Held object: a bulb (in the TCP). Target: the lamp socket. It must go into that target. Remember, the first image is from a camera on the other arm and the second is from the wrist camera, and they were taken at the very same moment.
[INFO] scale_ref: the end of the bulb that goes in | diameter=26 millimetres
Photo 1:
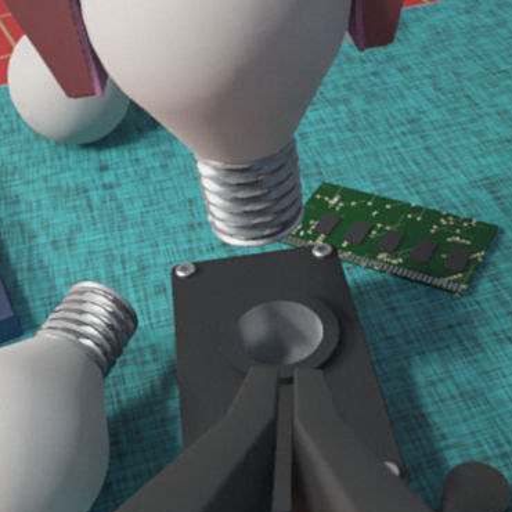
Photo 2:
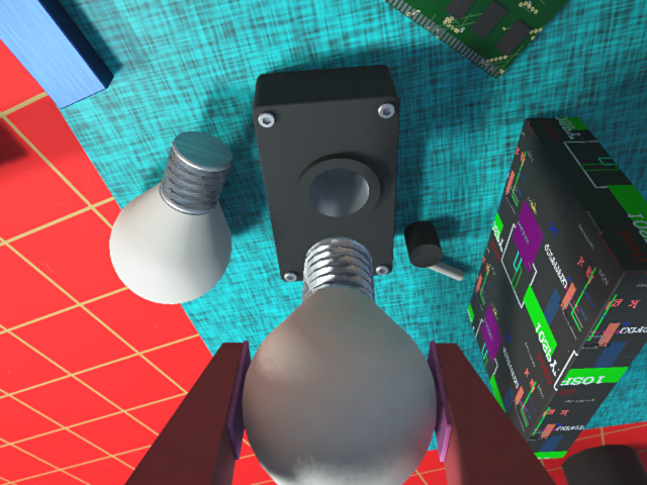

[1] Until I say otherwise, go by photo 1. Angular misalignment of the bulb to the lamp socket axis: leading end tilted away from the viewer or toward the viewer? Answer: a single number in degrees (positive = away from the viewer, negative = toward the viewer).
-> -1
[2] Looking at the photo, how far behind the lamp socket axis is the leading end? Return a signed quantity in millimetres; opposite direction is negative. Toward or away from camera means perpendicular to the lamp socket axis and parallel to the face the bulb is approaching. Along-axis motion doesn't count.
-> 1.3
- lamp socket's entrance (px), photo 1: x=278, y=331
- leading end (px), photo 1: x=257, y=219
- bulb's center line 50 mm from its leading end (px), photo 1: x=224, y=36
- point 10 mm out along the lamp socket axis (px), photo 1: x=276, y=308
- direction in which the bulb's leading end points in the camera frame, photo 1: [0.13, 0.69, 0.71]
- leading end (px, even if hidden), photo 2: x=338, y=260
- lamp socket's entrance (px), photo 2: x=338, y=193
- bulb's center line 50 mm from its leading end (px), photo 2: x=338, y=373
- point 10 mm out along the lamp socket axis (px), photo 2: x=340, y=207
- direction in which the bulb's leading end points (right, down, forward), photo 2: [0.02, -0.67, 0.74]
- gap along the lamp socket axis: 42.8 mm
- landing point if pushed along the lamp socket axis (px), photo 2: x=332, y=191
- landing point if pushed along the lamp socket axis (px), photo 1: x=268, y=329
